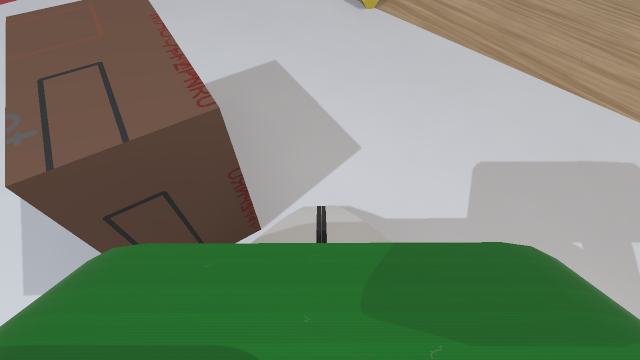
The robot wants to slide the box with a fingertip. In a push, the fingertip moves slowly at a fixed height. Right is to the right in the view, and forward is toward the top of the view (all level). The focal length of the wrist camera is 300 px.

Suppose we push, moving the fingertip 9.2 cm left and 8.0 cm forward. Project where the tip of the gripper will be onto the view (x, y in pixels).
(173, 102)

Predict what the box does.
It slides, and turns counterclockwise by about 15° (seen from above).
